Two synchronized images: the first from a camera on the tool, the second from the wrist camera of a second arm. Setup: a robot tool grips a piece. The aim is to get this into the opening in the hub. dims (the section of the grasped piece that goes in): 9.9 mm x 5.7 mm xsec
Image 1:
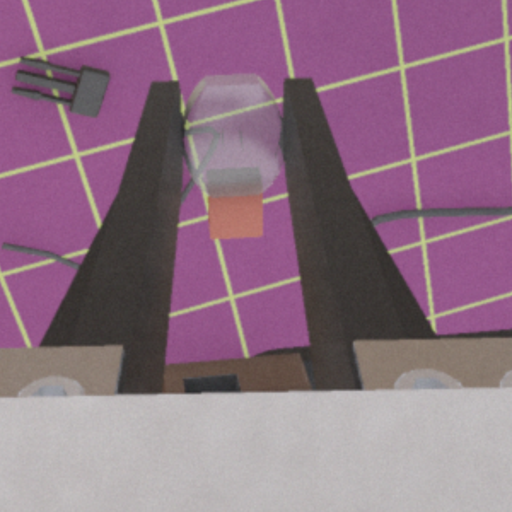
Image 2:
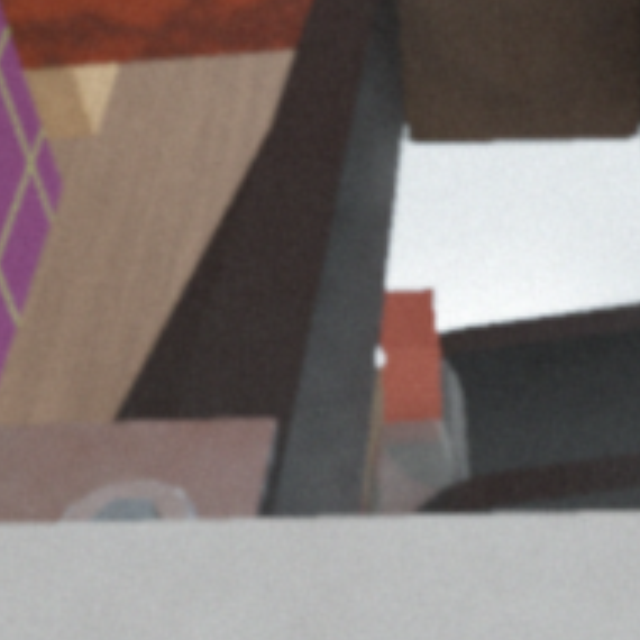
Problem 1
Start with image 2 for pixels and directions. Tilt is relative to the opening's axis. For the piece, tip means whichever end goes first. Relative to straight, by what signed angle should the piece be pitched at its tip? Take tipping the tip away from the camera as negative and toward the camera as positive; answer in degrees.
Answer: -2°
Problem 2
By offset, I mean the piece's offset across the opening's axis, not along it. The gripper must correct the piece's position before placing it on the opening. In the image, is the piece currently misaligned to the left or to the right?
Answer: To the left
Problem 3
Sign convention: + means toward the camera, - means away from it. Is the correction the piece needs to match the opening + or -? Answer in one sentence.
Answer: The correction is -.
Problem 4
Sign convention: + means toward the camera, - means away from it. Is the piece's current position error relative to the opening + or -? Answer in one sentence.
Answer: The error is +.
